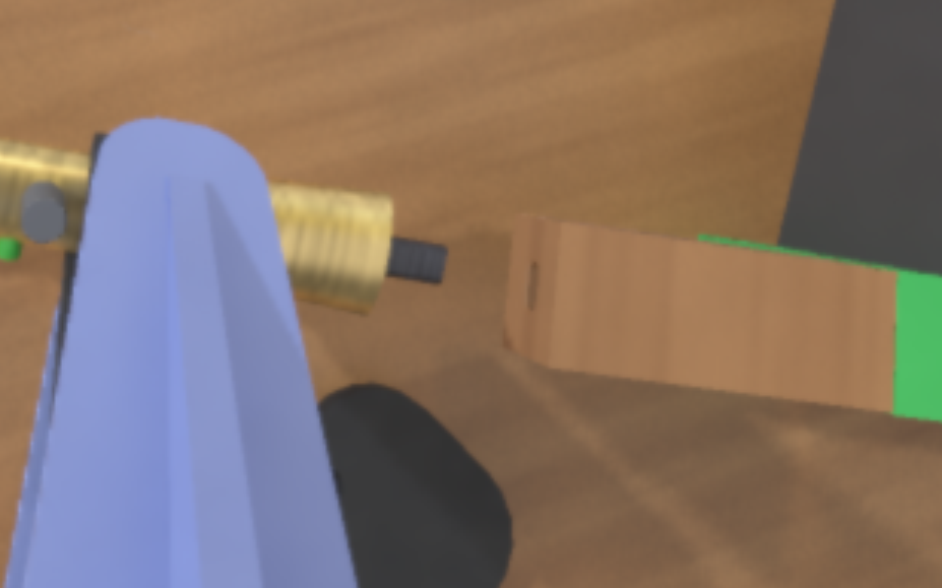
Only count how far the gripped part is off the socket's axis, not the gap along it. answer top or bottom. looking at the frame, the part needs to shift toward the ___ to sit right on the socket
bottom

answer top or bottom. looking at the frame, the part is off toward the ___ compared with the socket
top

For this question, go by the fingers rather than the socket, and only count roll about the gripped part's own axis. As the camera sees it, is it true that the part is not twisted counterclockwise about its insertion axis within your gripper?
No

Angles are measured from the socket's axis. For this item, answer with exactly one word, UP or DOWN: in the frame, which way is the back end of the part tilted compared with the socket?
UP

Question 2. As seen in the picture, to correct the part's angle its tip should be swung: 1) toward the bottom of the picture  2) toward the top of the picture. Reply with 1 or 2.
2

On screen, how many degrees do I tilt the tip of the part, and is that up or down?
2°, up

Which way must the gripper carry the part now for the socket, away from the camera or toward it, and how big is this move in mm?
Toward the camera, 3 mm.

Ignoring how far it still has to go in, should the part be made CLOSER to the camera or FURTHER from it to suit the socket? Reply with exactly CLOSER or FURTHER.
CLOSER
